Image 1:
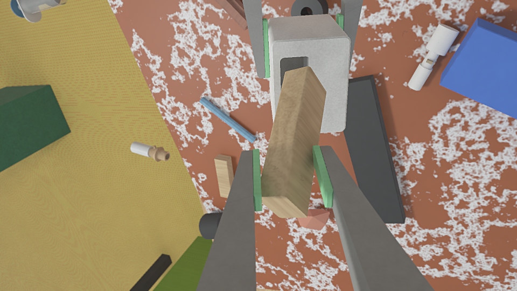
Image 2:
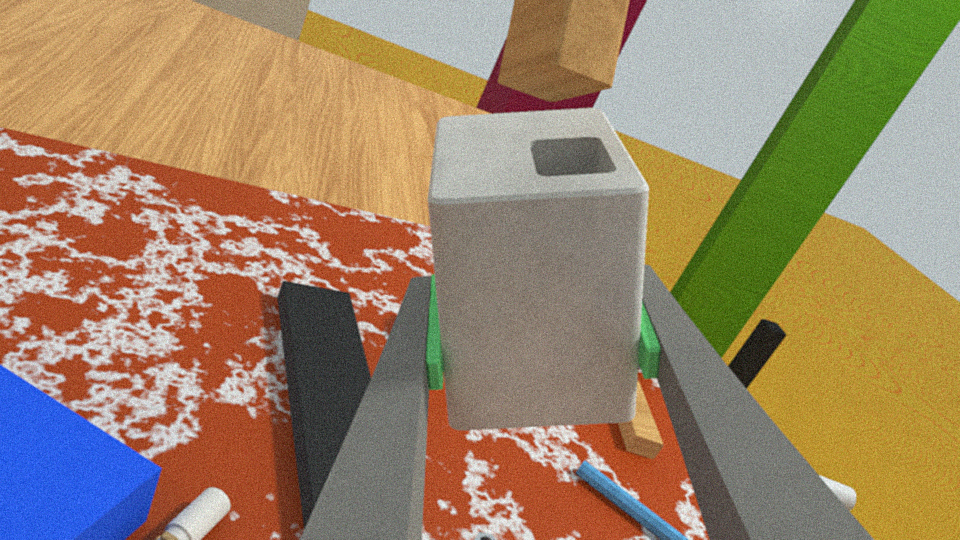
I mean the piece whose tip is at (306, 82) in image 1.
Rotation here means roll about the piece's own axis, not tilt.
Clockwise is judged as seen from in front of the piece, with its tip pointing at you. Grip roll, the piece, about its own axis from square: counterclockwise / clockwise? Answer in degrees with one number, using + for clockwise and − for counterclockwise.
+29

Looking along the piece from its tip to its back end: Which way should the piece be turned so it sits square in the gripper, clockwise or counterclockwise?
Counterclockwise

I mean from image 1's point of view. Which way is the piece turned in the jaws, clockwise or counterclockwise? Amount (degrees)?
Counterclockwise, 29°
